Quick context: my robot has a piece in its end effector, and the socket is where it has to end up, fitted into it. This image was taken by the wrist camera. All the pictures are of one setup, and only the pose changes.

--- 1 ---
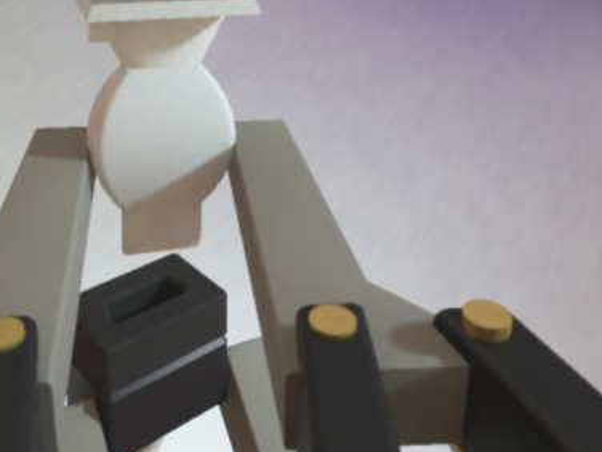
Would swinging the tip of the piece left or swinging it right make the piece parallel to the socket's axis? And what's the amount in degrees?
Right, 2°
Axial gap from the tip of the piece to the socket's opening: 11 mm

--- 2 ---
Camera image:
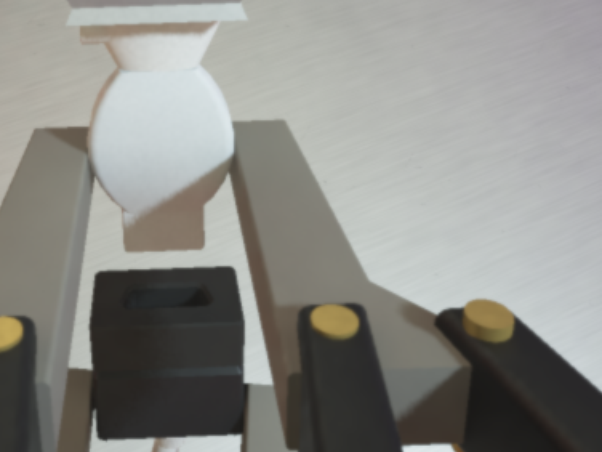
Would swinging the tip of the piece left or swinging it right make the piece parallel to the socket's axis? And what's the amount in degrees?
0°
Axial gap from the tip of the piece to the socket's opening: 10 mm

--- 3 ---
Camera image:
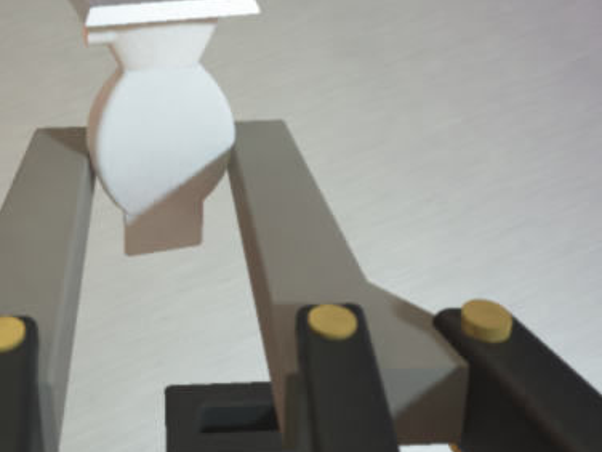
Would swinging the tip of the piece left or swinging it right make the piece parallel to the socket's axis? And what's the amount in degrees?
Right, 1°
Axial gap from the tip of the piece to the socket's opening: 28 mm

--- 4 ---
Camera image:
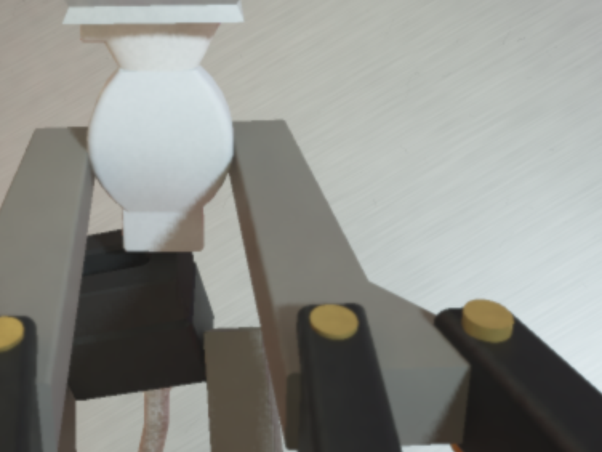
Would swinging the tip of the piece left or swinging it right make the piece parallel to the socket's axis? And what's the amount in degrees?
Right, 15°
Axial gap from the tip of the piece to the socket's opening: 2 mm

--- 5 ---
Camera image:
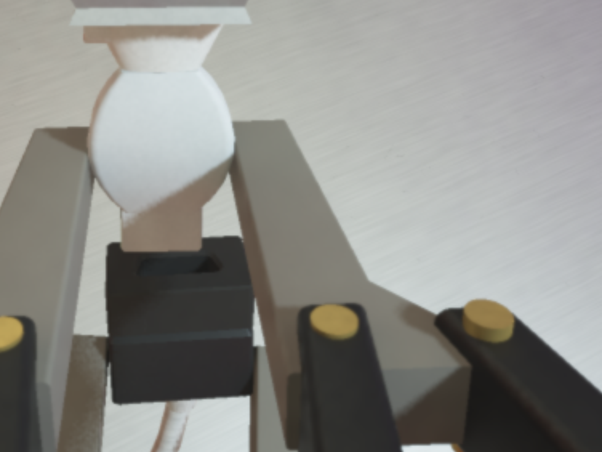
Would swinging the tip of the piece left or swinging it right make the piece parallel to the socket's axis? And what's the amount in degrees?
Right, 1°
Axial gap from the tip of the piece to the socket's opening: 7 mm

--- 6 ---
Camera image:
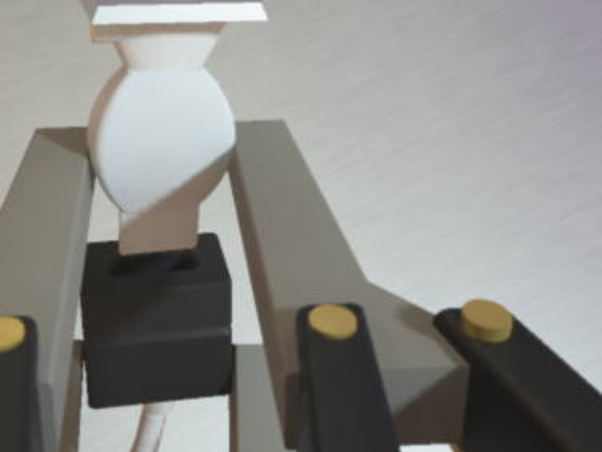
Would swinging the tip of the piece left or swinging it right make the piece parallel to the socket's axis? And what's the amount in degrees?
Right, 4°
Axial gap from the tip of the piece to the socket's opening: 6 mm
